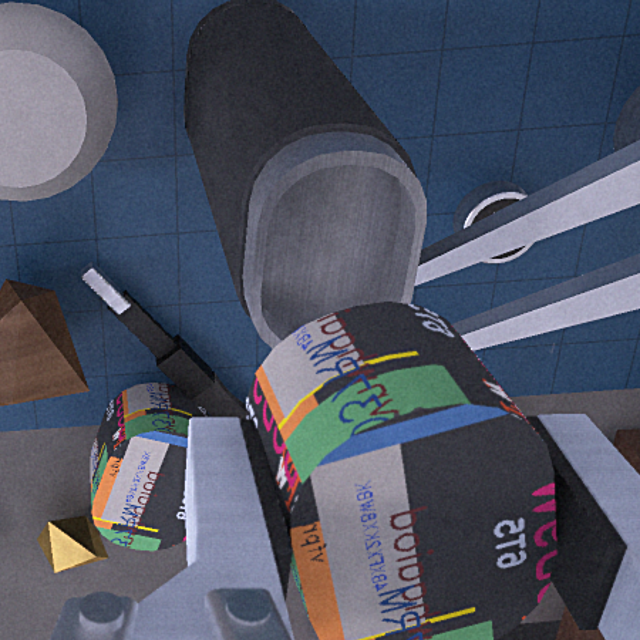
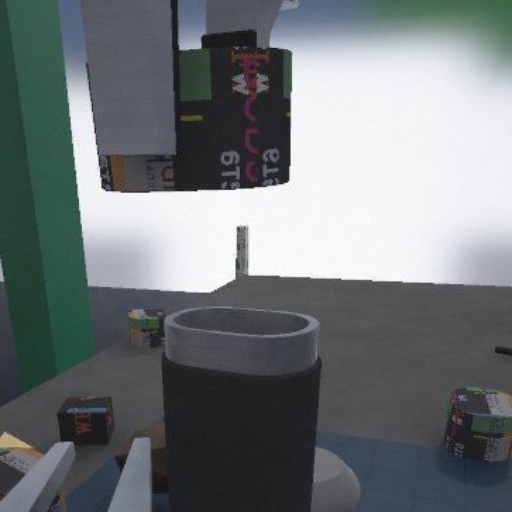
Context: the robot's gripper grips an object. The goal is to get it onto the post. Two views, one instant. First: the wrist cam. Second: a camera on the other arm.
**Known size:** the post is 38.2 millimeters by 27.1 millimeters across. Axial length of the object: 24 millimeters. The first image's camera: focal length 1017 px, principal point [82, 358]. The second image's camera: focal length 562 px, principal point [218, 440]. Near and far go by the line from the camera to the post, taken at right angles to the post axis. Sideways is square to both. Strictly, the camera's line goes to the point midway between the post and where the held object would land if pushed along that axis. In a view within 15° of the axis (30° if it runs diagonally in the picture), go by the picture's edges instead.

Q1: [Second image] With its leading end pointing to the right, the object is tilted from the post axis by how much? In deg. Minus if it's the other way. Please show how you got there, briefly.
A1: Leading end at [196, 184]
20 mm back along its center line: [190, 83]
If it were straight, that would be at [194, 84]
The difference has a component of 3.1 px to the left
At about 4.6 px/mm, that's 3.1 / 4.6 = 0.7 mm
Its back end leans asin(0.7 / 20) = 2° that way, so its leading end points to the right
Answer: 2
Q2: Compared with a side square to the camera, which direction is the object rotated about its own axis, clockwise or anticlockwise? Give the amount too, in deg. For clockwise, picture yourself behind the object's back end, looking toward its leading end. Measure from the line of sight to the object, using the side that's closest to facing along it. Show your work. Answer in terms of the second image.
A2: Across its leading end, its midline runs from [107, 187] to [289, 181]
Square to the camera, that would run from [103, 189] to [288, 180]
So it's rolled about 11° clockwise
Answer: Clockwise, 11°
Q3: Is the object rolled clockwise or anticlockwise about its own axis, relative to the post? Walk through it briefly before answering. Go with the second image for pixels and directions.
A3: Across its leading end, its midline runs from [107, 187] to [289, 181]
Matched to the post, that would run from [118, 184] to [284, 184]
So it's rolled about 16° anticlockwise
Answer: Anticlockwise
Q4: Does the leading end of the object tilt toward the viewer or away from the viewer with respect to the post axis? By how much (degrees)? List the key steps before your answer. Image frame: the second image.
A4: If it were straight, the object would be seen about 89° from end-on
It's seen about 86° from end-on
Its back end leans 89 - 86 = 3° toward the viewer, so its leading end points away from the viewer
Answer: Away, 3°
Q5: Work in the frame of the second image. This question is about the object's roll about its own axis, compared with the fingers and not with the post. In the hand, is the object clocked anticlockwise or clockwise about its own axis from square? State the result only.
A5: Anticlockwise
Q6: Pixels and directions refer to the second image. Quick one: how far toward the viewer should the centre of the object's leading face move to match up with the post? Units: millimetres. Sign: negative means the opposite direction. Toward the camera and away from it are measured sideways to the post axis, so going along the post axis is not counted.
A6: 6.4
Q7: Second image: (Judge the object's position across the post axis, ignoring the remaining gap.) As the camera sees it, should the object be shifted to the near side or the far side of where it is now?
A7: the near side
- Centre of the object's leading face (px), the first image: [364, 432]
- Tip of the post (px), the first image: [336, 262]
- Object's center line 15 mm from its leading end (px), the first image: [400, 499]
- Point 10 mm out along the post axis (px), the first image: [351, 291]
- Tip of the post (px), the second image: [240, 320]
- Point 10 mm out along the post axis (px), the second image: [241, 278]
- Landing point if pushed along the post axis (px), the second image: [199, 314]
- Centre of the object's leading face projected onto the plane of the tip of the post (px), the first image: [319, 327]
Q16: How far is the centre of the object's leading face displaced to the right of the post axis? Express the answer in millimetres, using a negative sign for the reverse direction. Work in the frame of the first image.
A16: -7.0
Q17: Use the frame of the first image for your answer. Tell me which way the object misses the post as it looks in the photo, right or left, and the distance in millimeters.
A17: Left, 7.0 millimeters
